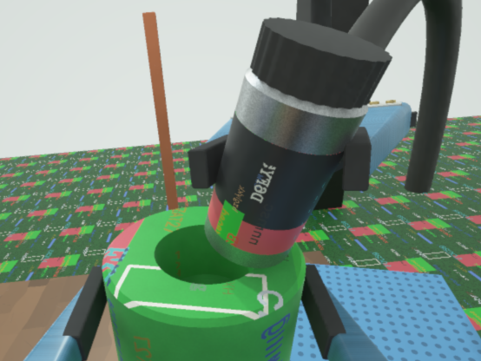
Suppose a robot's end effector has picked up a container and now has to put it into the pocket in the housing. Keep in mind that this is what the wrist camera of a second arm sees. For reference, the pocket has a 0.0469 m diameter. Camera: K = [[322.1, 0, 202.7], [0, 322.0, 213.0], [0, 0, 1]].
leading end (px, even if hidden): [246, 236]
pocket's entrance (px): [206, 250]
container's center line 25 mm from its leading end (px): [264, 191]
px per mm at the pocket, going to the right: 2.2
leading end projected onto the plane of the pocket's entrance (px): [245, 250]

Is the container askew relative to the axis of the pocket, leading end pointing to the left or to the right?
left

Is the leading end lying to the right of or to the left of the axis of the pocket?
right

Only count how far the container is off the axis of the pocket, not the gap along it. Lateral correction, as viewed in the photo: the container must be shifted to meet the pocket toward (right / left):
Left

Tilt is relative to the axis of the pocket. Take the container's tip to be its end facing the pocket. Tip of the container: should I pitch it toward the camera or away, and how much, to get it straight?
Toward, 14°

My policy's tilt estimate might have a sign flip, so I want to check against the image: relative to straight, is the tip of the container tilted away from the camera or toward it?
The tip is tilted away from the camera.
